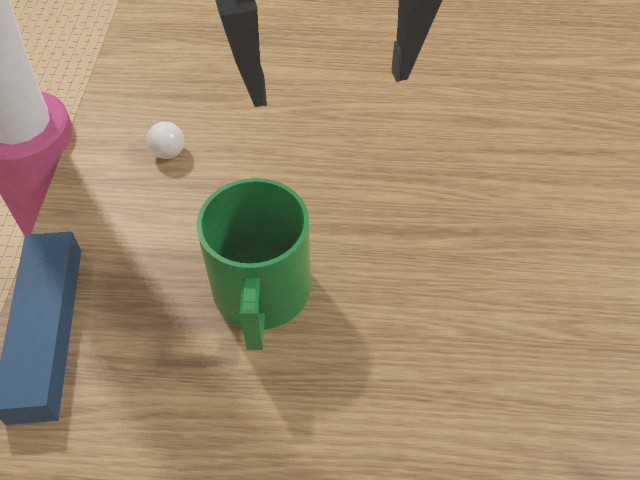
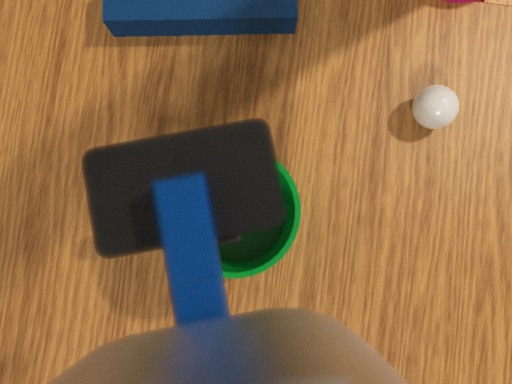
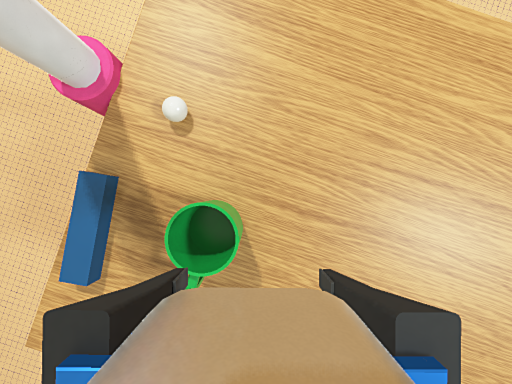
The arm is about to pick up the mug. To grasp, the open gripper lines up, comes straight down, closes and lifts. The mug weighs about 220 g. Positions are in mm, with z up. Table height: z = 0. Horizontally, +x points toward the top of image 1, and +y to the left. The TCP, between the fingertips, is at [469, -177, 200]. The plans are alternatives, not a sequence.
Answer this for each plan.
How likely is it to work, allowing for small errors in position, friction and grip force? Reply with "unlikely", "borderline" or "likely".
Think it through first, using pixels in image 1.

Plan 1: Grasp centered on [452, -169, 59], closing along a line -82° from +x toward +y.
Open fingertips: [265, 254] and [371, 241]
Their height above the table: 59 mm
Way in: clear.
The fingers overlap it by 29 mm from their tips.
Width at the pads: 5 mm
Once gripped, the pads press on it head-on.
Weight: about 220 g
Center of mass: [257, 267], 38 mm horizontally from the middle of where it's gripped
The pads can hold that.
Answer: likely

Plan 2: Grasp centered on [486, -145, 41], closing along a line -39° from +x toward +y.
Open fingertips: [255, 258] and [320, 195]
Their height above the table: 41 mm
Way in: clear.
The fingers overlap it by 47 mm from their tips.
Width at the pads: 3 mm
Once gripped, the pads press on it head-on.
Weight: about 220 g
Center of mass: [257, 267], 43 mm horizontally from the middle of where it's gripped
The pads can hold that.
Answer: likely

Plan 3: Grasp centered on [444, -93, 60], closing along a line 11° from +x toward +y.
Open fingertips: [210, 214] and [222, 301]
Their height above the table: 60 mm
Way in: clear.
The fingers overlap it by 28 mm from their tips.
They meet a corner or a slope.
That's too steep for friction to hold.
Answer: unlikely

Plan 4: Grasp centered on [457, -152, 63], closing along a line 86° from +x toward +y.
Open fingertips: [243, 236] and [349, 242]
Their height above the table: 63 mm
Way in: clear.
The fingers overlap it by 25 mm from their tips.
Width at the pads: 3 mm
Once gripped, the pads press on it head-on.
Weight: about 220 g
Center of mass: [257, 267], 39 mm horizontally from the middle of where it's gripped
The pads can hold that.
Answer: likely

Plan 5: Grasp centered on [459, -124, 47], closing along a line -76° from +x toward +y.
Open fingertips: [208, 260] and [309, 239]
Their height above the table: 47 mm
Way in: a finger hits the mug at [199, 228].
Answer: unlikely

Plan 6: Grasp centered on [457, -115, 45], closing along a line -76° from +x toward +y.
Open fingertips: [196, 264] and [298, 242]
Their height above the table: 45 mm
Way in: a finger hits the mug at [299, 203].
Answer: unlikely
